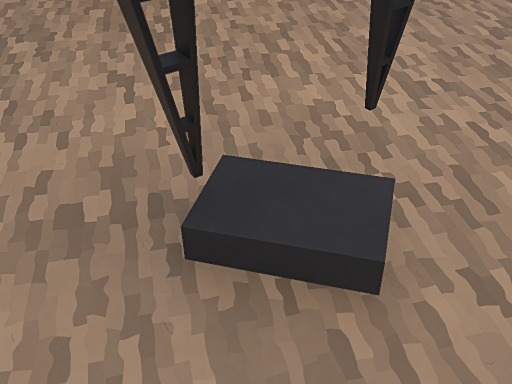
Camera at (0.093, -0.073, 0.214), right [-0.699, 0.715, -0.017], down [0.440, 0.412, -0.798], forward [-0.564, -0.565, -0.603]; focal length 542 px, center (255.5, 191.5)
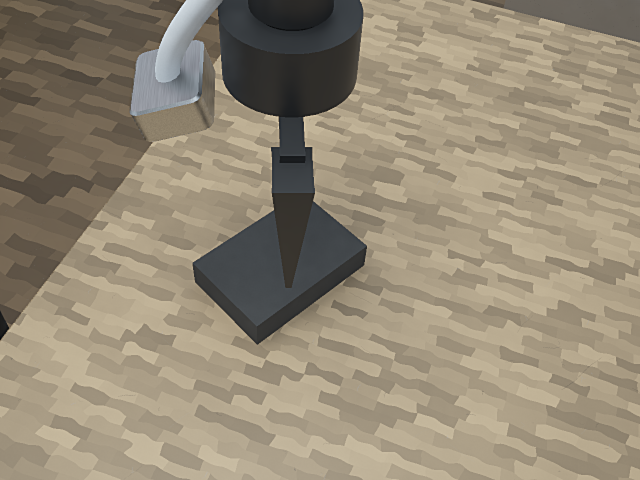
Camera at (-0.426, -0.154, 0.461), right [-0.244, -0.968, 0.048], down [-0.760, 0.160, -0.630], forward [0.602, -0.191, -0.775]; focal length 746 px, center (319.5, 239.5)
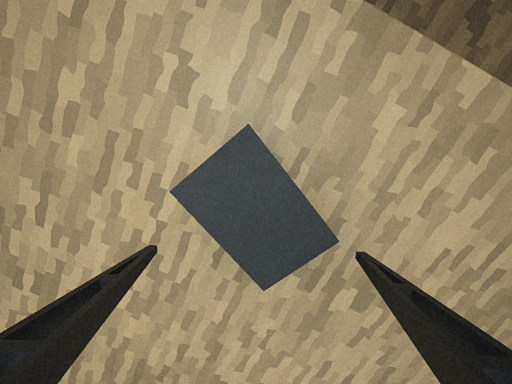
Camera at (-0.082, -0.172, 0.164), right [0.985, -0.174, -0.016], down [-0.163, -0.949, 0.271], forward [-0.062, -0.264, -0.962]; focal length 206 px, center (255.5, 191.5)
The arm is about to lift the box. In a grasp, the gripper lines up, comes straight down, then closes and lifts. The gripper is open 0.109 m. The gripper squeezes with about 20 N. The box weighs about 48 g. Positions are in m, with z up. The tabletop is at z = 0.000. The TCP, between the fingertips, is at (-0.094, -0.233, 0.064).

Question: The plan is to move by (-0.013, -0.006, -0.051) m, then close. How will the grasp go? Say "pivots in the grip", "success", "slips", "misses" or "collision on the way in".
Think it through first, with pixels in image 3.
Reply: Open fingertips: (174, 223) and (311, 227)
Their height above the table: 0.013 m
Way in: a finger hits the box at (315, 231).
Answer: collision on the way in

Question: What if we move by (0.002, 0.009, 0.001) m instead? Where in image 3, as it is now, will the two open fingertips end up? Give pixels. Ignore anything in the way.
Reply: (154, 234) and (359, 240)
